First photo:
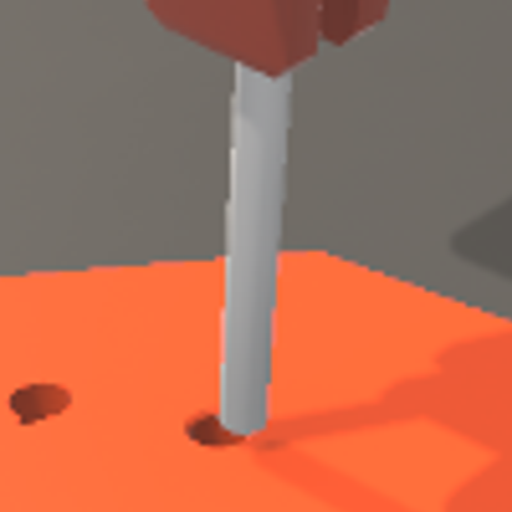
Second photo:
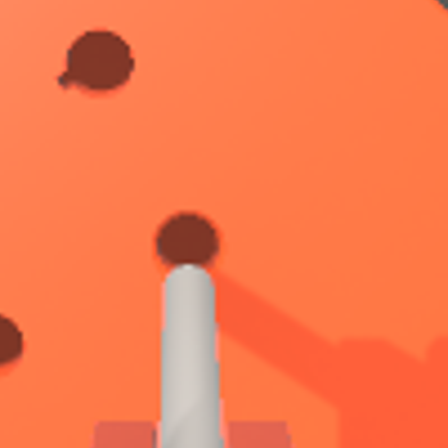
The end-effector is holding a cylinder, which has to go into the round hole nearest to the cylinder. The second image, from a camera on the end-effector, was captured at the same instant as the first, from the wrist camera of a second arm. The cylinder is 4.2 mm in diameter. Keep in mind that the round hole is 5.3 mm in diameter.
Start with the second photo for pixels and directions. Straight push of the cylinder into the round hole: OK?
No. Tilt the cylinder's rear end 5 deg closer to the camera, pivoting on its tip. Shift the cylinder 2.8 mm closer to the camera. Then push it straight in.
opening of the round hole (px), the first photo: (219, 426)
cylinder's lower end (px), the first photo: (243, 419)
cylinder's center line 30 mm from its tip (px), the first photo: (261, 99)
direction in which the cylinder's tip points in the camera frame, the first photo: [-0.02, 0.72, 0.70]
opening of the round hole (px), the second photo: (188, 248)
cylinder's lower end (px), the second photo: (188, 290)
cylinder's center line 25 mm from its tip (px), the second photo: (191, 439)
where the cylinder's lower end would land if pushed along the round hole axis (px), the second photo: (188, 283)
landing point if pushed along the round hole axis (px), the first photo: (243, 438)
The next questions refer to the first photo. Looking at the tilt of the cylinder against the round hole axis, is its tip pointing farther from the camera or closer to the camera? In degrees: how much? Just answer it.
farther, 3 deg
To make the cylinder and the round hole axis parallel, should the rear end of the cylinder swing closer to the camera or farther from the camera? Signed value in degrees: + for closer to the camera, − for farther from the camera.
-3
